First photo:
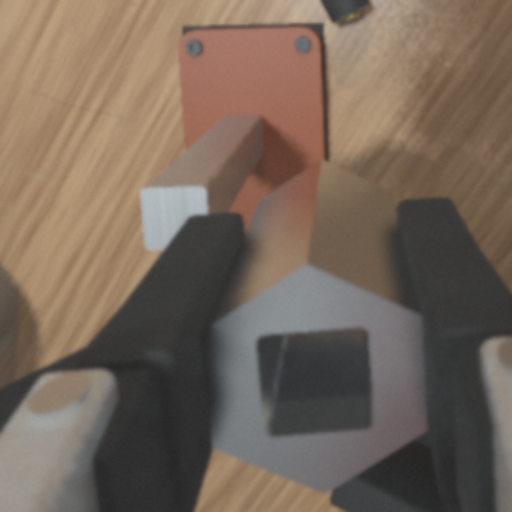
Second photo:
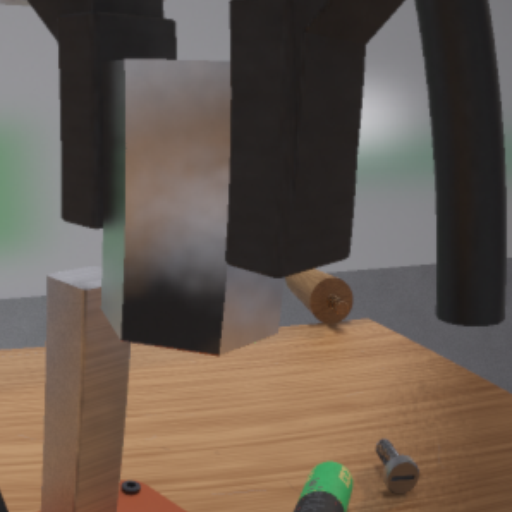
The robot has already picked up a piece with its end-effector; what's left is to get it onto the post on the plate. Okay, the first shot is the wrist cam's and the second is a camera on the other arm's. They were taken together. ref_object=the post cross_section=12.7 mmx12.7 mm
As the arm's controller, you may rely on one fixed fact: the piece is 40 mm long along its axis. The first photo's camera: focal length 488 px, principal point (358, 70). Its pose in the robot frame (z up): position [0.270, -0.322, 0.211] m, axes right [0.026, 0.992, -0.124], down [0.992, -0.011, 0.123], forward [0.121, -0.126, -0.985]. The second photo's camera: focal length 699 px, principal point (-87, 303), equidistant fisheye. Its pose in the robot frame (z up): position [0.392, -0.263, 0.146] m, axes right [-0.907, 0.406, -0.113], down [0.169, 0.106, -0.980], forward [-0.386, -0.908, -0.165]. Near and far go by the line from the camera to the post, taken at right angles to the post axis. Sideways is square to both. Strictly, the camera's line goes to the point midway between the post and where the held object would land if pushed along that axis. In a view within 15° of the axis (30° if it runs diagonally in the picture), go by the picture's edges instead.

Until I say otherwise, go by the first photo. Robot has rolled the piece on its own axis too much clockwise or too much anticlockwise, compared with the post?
anticlockwise
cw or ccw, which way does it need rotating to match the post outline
cw
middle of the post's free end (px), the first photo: (175, 218)
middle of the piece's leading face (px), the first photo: (327, 230)
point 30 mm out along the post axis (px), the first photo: (99, 312)
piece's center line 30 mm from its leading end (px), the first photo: (320, 328)
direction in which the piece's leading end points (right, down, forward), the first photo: [-0.03, -0.12, 0.99]
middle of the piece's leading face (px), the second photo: (187, 322)
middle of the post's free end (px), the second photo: (90, 277)
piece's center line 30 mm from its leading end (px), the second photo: (195, 129)
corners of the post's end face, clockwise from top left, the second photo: (44, 274), (95, 265), (136, 279), (84, 290)
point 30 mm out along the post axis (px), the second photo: (90, 119)
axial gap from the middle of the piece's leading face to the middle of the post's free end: 0.1 mm
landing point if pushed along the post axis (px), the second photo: (187, 323)
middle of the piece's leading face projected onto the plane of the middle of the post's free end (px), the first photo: (327, 230)
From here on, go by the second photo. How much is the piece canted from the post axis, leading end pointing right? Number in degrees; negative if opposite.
0
